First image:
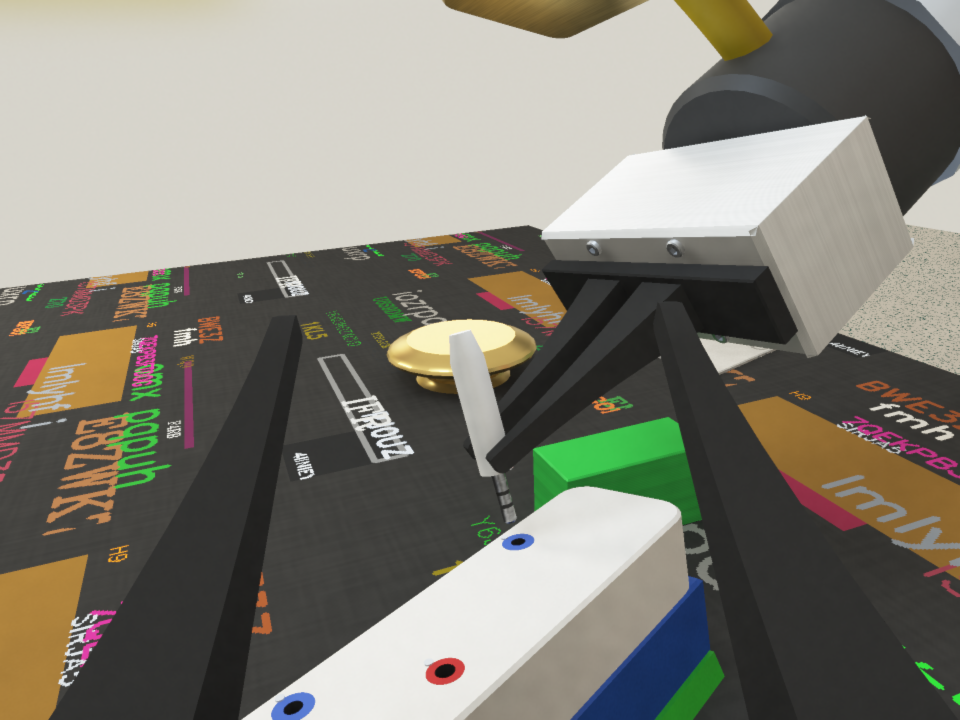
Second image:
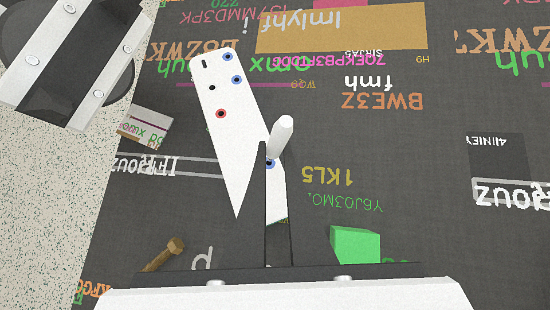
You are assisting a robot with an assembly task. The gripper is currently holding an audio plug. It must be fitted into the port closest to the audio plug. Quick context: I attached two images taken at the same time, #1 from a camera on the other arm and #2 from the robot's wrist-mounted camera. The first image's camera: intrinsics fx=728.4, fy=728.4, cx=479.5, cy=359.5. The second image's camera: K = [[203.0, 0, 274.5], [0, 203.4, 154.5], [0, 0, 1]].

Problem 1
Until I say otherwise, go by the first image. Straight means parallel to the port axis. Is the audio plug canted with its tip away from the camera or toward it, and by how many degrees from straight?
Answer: Tip toward the camera, 8°
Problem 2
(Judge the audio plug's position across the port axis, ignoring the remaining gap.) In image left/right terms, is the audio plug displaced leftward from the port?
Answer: Yes
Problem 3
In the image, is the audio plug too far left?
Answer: Yes
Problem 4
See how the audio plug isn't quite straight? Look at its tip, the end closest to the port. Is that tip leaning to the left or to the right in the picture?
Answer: Right
